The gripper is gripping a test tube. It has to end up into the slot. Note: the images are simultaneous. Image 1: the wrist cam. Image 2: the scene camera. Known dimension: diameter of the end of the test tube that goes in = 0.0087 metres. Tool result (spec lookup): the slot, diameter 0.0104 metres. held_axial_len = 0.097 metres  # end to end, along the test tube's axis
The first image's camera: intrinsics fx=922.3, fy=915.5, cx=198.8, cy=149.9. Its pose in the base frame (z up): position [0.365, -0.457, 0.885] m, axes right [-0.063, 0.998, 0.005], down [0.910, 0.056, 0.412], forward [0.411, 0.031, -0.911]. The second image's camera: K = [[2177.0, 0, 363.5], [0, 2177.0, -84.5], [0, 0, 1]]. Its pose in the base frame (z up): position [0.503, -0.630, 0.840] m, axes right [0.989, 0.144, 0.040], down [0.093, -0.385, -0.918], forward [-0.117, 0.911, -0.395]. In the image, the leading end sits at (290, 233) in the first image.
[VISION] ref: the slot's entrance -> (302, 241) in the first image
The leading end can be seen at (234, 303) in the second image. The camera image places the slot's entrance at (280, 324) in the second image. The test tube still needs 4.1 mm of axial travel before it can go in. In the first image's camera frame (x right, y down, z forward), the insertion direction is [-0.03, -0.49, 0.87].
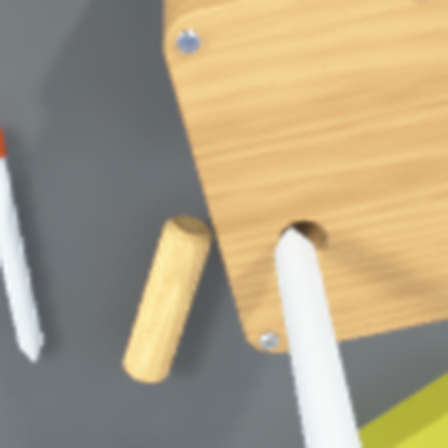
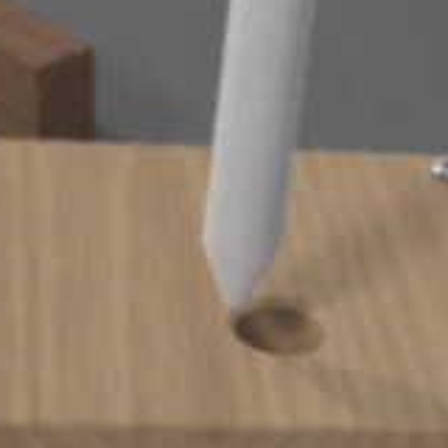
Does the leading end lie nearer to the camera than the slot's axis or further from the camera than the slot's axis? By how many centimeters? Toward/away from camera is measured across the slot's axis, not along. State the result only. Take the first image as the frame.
Nearer, 0.59 cm
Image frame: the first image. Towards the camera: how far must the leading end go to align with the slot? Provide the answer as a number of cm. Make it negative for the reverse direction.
-0.59
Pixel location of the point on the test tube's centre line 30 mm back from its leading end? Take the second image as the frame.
(265, 62)
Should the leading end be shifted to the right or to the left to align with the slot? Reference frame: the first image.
Right
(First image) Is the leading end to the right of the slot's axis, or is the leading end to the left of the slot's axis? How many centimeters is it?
Left, 0.23 cm
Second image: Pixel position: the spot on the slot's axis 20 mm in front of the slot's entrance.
(301, 170)
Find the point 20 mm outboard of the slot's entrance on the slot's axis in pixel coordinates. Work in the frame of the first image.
(314, 296)
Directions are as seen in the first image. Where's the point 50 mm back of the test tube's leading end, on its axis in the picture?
(322, 393)
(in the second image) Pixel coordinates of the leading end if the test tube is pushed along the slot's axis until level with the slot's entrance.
(230, 334)
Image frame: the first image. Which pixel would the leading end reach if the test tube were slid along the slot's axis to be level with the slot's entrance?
(288, 223)
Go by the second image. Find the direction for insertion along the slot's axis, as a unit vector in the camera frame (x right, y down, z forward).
[-0.13, 0.92, 0.38]
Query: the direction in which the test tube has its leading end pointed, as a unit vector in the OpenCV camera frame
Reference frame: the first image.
[-0.03, -0.49, 0.87]
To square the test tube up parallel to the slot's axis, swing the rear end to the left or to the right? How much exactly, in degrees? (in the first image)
0.0°
